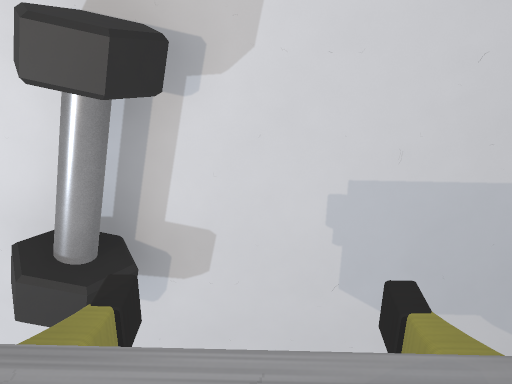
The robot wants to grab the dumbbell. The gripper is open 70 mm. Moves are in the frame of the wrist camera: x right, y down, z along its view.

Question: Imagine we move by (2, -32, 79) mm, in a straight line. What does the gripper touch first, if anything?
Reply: Nothing
